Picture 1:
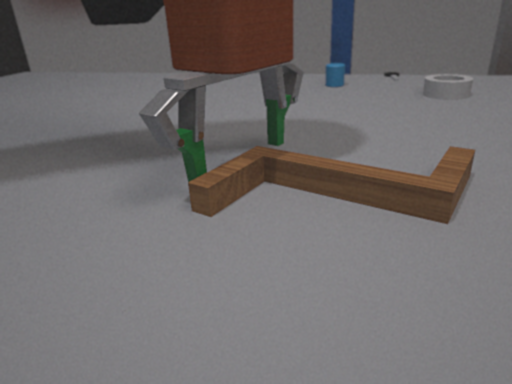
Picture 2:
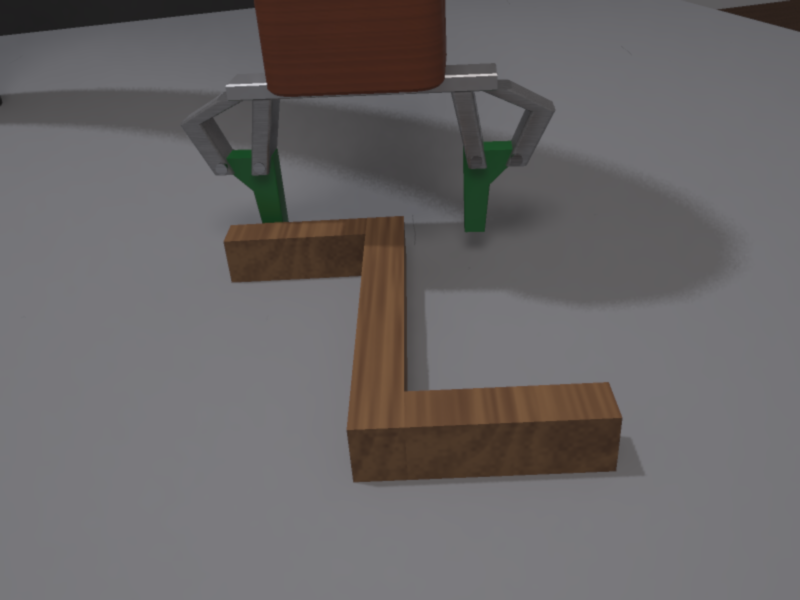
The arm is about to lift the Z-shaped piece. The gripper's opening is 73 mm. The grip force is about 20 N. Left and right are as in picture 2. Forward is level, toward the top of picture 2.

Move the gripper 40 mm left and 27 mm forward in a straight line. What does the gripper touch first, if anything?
Nothing
